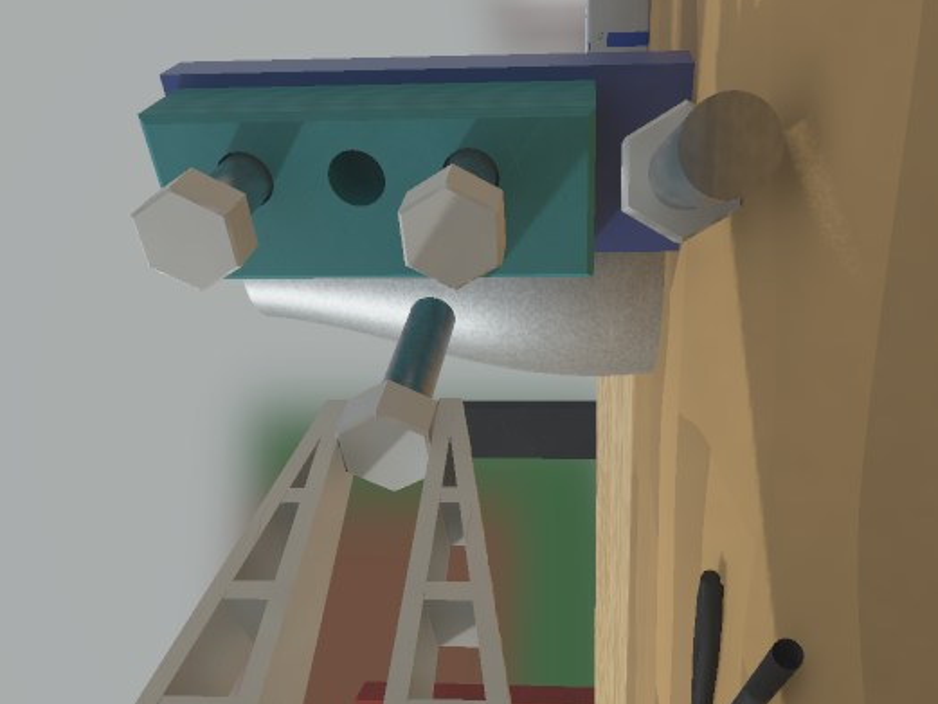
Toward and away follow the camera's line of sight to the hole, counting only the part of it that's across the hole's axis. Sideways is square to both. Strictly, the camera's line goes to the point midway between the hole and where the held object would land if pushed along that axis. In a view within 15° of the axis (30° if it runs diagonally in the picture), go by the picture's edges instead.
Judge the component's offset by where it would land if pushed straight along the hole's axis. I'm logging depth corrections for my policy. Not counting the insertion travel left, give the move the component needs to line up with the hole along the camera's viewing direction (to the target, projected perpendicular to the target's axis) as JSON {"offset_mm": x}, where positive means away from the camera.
{"offset_mm": -18.2}

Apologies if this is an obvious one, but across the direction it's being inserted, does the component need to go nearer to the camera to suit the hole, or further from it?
nearer

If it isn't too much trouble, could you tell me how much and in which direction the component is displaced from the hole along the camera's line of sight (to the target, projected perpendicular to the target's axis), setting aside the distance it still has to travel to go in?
18.2 mm away from the camera

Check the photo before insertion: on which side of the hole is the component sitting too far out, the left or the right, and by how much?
The right, 21.6 mm

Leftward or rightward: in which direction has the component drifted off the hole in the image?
Rightward

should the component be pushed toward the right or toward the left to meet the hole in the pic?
toward the left

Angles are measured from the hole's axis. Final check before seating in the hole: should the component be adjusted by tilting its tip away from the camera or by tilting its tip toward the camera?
It should be adjusted by tilting its tip 4° away from the camera.

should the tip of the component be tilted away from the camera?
yes
